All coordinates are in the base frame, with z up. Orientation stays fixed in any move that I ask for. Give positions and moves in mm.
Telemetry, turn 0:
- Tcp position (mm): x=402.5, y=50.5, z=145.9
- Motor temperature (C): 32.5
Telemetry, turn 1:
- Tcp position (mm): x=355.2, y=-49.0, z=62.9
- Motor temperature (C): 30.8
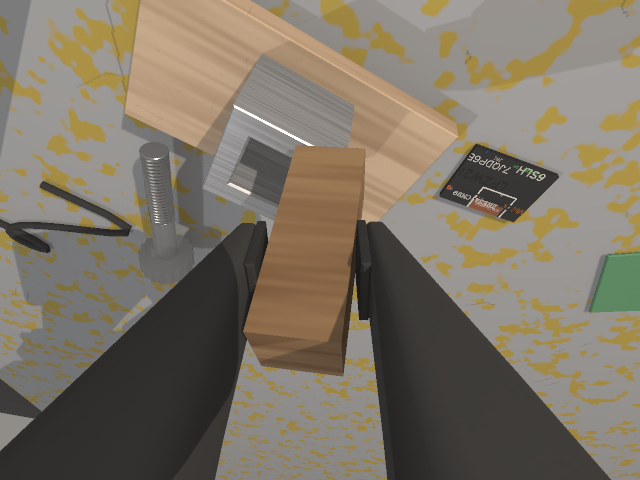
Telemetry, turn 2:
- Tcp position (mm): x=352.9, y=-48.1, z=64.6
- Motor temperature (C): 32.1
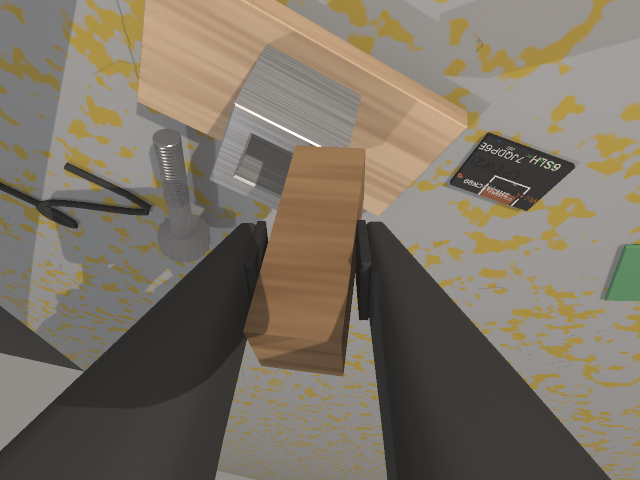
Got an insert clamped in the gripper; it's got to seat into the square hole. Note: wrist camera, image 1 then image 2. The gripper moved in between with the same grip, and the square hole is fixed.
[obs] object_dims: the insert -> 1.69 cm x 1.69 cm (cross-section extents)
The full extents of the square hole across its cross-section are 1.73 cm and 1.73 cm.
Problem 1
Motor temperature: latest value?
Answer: 32.1 C
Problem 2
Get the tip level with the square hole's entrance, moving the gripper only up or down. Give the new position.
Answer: x=352.9, y=-48.1, z=61.9
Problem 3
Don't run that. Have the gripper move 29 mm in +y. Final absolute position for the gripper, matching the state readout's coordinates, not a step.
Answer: x=352.9, y=-19.1, z=64.6
